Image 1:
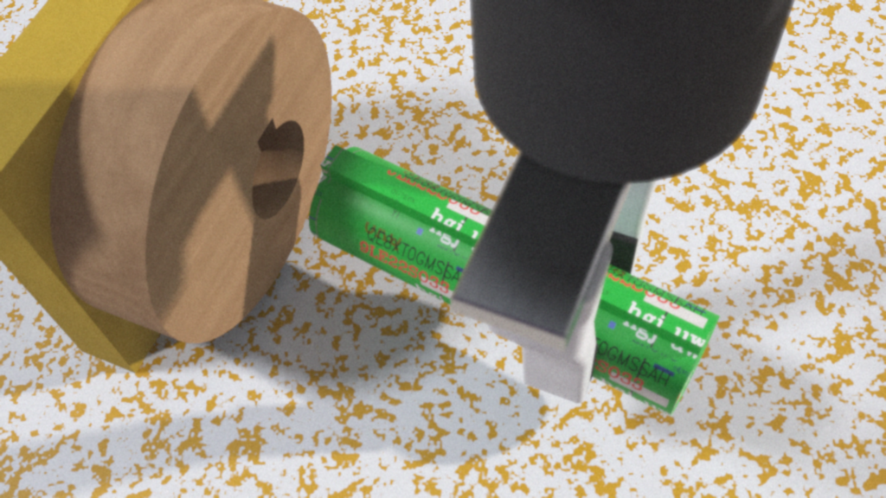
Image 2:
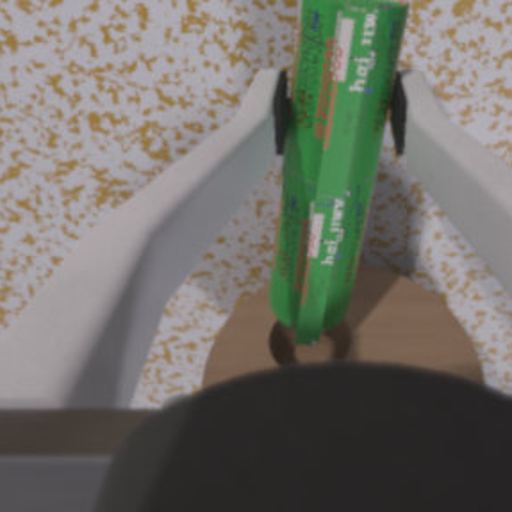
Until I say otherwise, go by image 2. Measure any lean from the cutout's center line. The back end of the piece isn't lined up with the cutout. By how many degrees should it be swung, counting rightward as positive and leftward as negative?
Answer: -8°

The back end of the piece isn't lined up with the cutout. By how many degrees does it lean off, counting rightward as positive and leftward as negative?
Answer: +8°

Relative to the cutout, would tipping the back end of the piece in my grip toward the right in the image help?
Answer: No

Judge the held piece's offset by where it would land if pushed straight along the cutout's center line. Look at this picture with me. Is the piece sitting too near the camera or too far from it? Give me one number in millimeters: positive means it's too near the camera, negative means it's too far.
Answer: -1.5 mm

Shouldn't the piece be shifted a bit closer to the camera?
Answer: Yes
